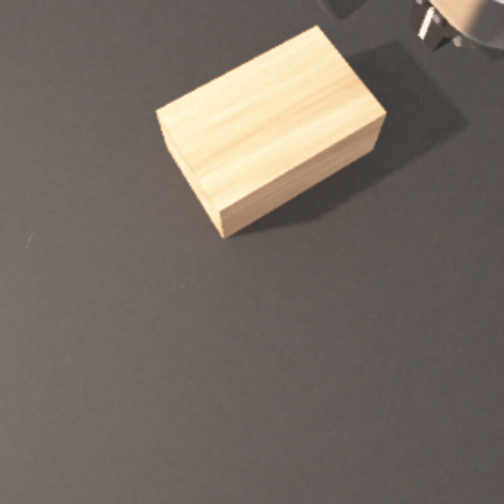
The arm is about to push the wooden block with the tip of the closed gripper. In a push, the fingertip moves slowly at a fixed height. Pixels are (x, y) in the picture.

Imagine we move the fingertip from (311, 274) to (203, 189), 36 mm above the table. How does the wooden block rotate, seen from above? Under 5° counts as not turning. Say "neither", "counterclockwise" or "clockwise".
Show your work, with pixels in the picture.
In the picture, it goes mostly left.
The center of mass is at (270, 131). Projected to the push's height, it's at (271, 116).
The push's line passes below the center of mass.
Pushing left, below the center of mass, turns it clockwise.
Answer: clockwise
